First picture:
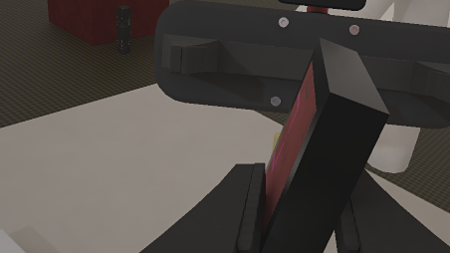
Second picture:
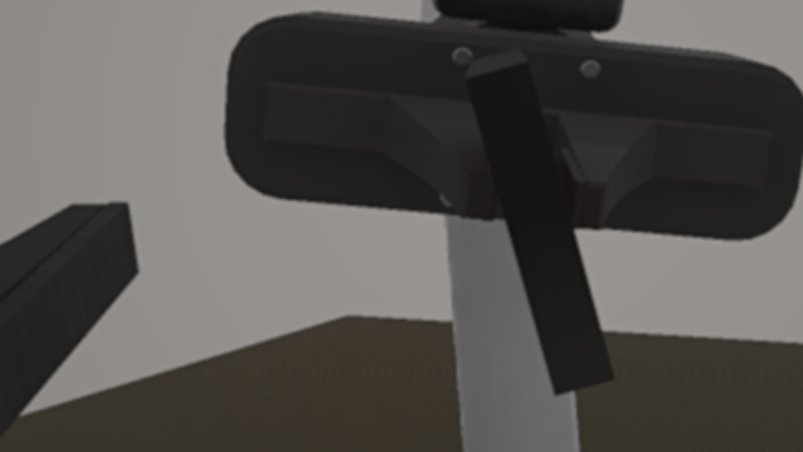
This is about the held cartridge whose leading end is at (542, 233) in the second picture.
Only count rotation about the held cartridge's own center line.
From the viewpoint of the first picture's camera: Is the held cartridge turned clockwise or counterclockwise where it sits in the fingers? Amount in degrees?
21.2 deg clockwise

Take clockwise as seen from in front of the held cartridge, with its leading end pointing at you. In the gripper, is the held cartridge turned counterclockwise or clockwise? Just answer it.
counterclockwise

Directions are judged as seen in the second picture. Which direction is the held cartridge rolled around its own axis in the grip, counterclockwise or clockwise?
counterclockwise

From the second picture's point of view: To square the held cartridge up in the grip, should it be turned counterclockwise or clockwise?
clockwise

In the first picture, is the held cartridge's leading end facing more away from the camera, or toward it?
away
